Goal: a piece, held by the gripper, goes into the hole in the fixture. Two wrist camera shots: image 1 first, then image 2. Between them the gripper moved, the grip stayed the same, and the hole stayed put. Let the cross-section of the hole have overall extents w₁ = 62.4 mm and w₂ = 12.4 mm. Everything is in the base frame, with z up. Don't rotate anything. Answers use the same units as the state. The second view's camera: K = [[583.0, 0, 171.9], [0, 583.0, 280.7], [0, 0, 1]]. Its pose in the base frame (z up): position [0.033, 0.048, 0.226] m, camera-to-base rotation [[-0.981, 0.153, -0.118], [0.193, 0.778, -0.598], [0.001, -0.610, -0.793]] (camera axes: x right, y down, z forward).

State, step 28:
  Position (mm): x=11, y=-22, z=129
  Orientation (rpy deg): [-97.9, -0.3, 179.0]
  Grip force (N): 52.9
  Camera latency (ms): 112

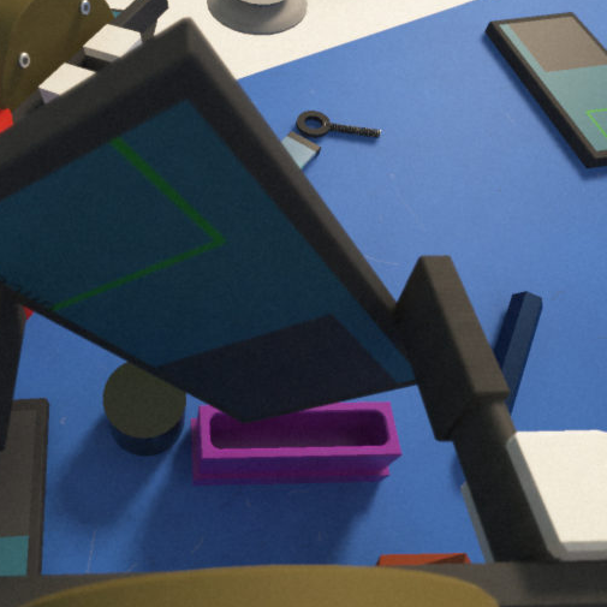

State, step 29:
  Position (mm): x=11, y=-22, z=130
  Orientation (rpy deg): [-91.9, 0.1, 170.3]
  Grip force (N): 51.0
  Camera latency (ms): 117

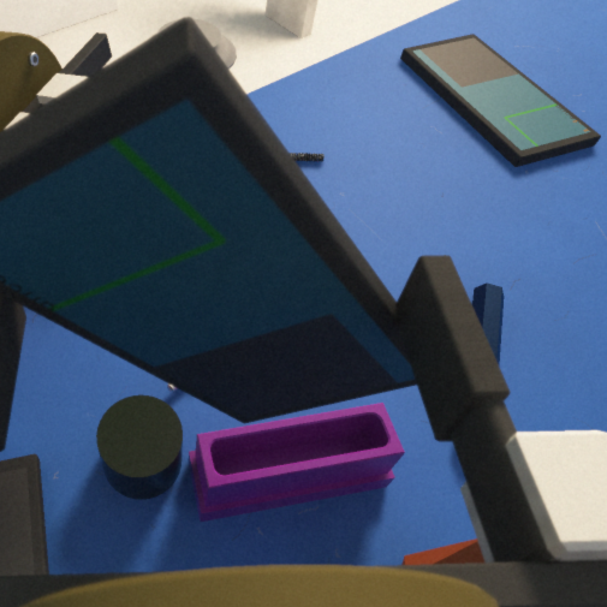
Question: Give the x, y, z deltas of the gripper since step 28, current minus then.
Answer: x=0, y=0, z=1
